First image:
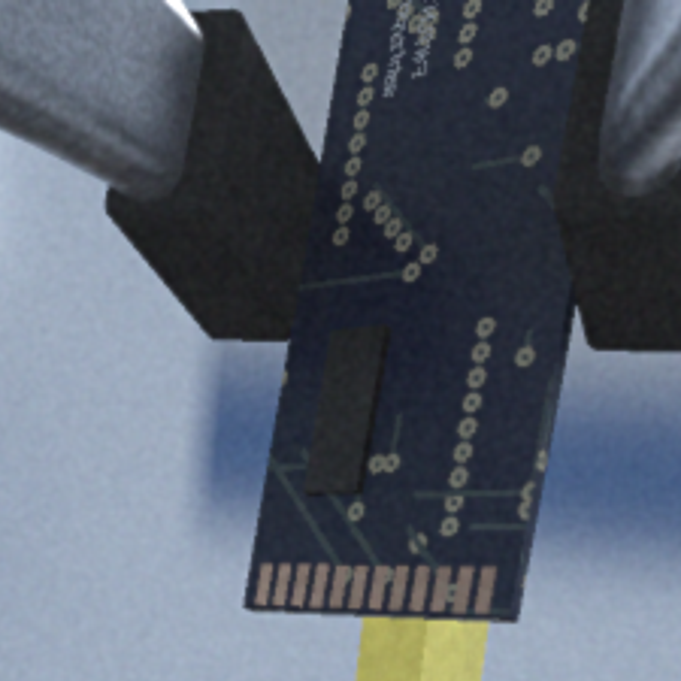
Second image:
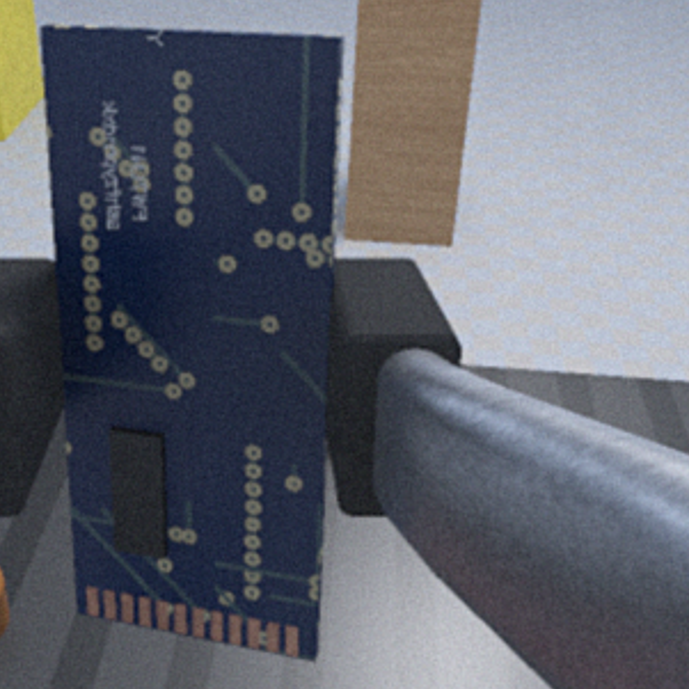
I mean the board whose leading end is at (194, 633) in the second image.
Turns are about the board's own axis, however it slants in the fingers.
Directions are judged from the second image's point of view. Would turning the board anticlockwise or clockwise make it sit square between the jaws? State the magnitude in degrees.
Anticlockwise, 16.5°
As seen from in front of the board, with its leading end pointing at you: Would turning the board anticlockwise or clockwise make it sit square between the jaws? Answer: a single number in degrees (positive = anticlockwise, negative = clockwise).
-16.5
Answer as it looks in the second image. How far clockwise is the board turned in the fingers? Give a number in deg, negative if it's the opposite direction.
16.5
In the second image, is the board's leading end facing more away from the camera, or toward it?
Away
